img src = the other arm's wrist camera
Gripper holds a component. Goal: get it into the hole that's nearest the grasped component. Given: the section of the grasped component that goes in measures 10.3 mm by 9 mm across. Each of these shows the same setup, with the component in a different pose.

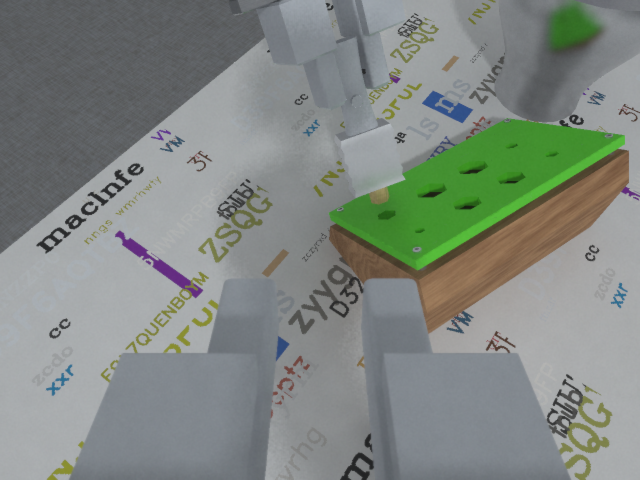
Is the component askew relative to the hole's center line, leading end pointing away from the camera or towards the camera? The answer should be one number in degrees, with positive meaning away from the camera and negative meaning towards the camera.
0
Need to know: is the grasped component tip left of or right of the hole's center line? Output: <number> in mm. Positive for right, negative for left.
-1.2
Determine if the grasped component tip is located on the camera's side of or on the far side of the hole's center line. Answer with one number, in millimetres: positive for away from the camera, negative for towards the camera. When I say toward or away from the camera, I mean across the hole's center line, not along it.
+2.4
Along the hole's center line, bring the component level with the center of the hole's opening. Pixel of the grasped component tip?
x=384, y=213

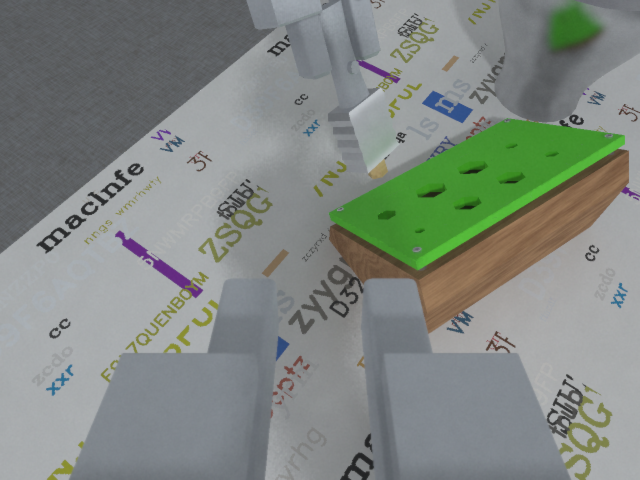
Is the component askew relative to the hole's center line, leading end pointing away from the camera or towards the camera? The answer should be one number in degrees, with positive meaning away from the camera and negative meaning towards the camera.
+3
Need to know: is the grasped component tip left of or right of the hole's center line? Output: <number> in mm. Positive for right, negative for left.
+1.2
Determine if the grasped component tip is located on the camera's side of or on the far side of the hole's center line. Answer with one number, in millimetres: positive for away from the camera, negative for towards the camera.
-2.5
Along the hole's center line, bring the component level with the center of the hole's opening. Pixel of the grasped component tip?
x=389, y=216

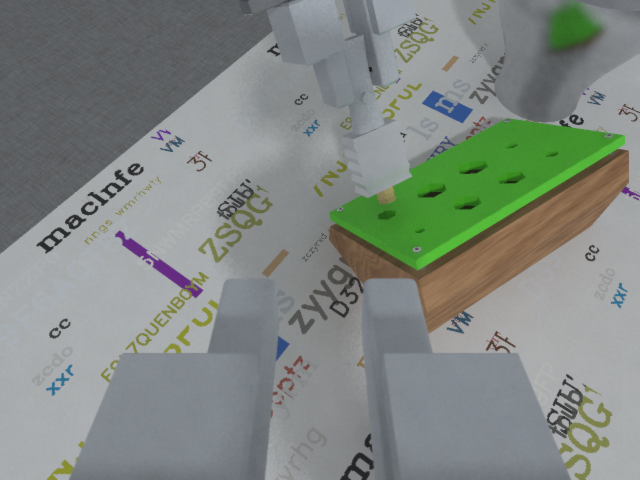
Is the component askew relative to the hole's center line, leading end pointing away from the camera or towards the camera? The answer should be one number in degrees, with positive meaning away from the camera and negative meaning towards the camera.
-3
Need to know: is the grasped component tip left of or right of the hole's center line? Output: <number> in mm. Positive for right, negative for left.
+2.3
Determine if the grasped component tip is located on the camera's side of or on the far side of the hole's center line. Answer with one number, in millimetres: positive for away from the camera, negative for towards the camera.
+1.0
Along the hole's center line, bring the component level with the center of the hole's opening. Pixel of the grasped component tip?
x=390, y=212
